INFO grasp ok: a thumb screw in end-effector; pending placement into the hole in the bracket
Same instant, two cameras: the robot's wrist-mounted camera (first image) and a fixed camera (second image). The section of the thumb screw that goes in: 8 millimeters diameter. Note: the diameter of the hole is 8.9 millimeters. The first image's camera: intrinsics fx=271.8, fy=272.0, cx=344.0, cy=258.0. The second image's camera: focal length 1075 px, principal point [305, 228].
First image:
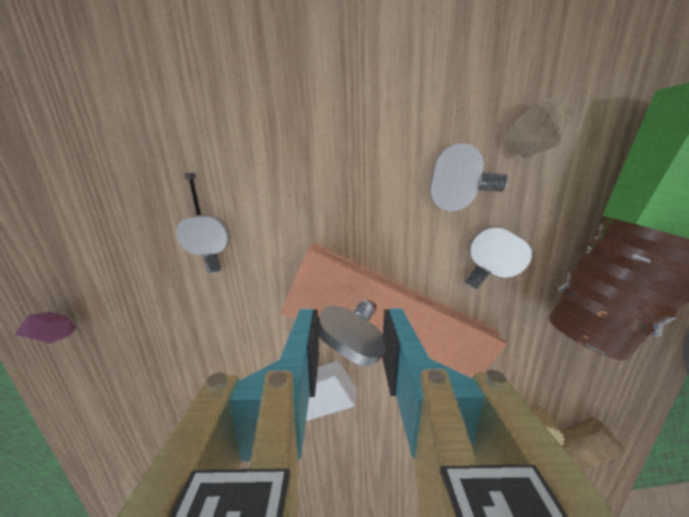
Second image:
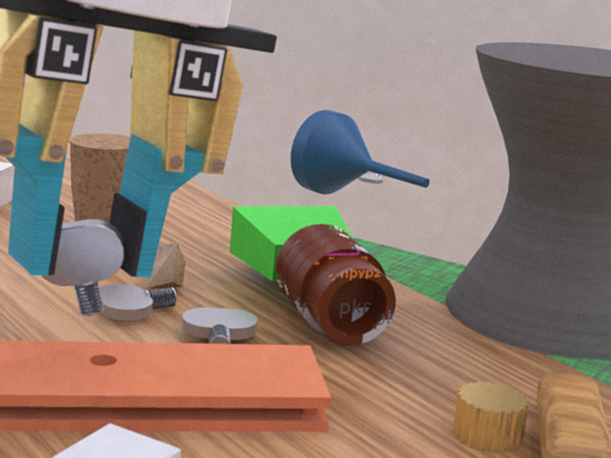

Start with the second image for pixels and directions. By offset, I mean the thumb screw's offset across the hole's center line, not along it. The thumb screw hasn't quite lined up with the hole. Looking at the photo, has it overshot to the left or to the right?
It has overshot to the left.
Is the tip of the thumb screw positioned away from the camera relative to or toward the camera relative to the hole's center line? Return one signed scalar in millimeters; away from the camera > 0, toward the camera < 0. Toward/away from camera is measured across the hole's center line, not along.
7
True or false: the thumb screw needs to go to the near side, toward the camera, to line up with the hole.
True
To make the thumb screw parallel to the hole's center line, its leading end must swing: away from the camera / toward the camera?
toward
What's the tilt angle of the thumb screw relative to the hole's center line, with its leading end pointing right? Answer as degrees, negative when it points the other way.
12
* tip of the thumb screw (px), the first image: [365, 308]
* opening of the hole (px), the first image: [368, 308]
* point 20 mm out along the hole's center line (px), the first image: [366, 331]
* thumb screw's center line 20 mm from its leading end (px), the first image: [351, 332]
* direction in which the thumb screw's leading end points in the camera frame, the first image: [0.34, -0.31, 0.89]
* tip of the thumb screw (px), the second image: [91, 311]
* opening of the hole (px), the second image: [103, 360]
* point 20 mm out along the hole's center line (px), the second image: [105, 302]
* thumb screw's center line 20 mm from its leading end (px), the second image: [80, 255]
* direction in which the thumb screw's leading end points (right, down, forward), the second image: [0.11, 0.91, 0.40]
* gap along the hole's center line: 14 mm
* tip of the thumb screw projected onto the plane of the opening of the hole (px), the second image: [90, 351]
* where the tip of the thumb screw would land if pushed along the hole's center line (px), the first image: [367, 293]
